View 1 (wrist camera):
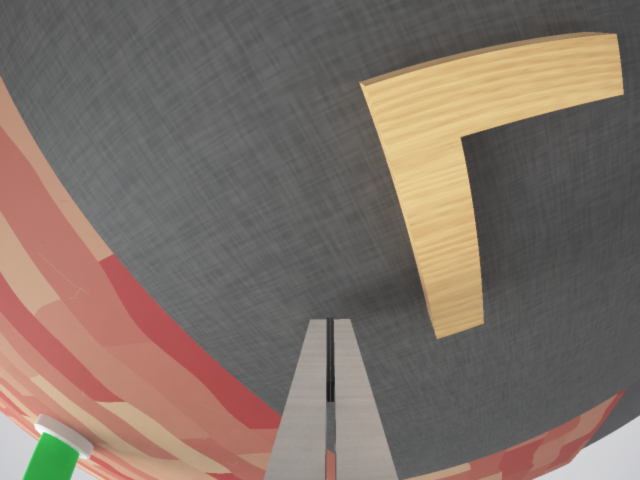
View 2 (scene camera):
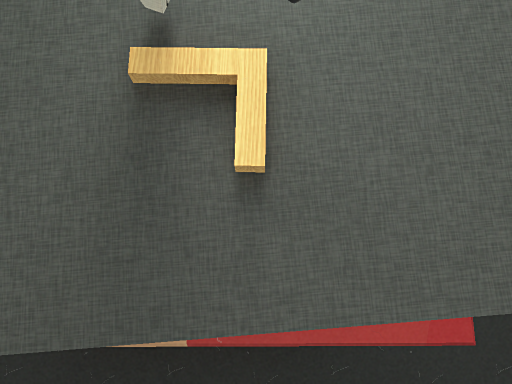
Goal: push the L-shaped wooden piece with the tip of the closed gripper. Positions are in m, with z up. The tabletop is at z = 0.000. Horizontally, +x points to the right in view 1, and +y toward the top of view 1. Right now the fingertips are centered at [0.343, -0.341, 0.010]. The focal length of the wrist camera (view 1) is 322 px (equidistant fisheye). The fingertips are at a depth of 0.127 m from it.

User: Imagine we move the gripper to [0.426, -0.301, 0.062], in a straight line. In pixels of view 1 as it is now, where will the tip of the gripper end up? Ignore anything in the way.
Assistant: [619, 344]

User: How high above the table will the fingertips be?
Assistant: 0.062 m

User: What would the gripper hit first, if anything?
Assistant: Nothing
